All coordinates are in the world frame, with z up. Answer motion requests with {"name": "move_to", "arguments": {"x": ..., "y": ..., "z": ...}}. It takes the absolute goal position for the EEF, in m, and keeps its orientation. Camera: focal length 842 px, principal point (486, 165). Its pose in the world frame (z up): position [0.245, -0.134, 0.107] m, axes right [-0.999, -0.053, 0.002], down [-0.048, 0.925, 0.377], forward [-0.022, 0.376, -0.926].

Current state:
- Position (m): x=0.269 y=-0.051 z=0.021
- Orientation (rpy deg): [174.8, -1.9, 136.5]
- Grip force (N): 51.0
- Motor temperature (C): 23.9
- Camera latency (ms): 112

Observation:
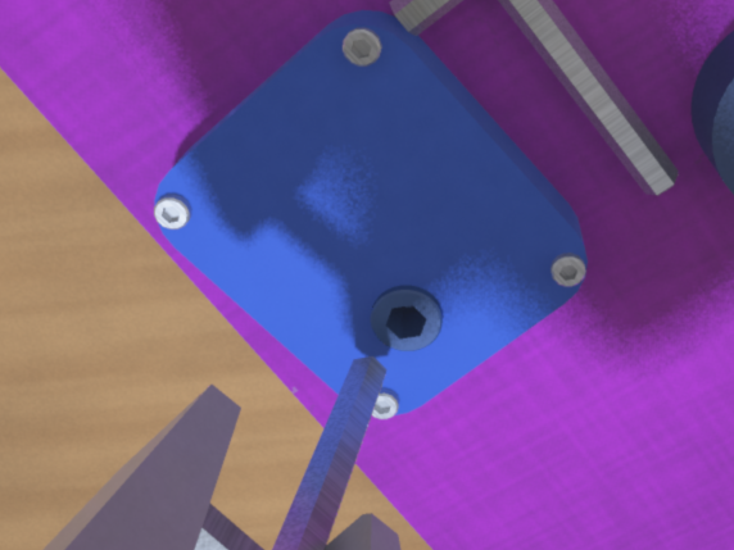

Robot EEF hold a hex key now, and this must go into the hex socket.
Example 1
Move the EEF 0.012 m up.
{"name": "move_to", "arguments": {"x": 0.269, "y": -0.051, "z": 0.033}}
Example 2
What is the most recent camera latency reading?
112 ms
